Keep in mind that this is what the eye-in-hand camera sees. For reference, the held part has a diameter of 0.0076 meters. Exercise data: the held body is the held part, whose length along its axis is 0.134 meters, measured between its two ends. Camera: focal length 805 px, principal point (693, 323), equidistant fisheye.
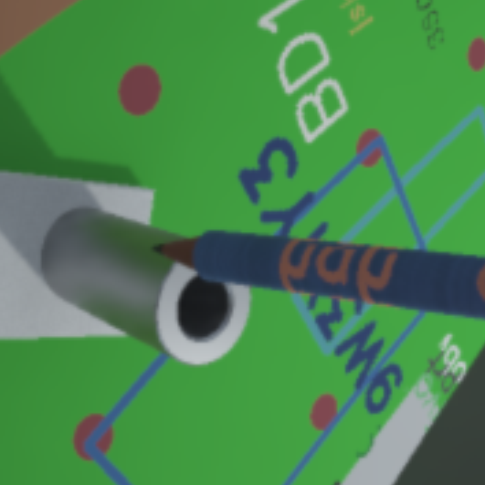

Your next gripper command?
Tilt the held part's rear end 8° down in the image and 6° closer to the camera, pivoting on its leading end. Move the held part 6.0 mm down in the image and 14.6 mm farther from the camera. Then guide it straight in.
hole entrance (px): (205, 306)
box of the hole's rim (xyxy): [179, 274, 231, 338]
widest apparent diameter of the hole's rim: 66 px
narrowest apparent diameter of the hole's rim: 50 px
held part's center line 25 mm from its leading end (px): (259, 260)
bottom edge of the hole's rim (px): (195, 338)
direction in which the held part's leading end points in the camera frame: [-0.97, -0.12, 0.21]
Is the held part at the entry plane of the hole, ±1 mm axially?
yes
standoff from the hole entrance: 0.2 mm
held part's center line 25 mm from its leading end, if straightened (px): (239, 277)
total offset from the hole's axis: 15.8 mm
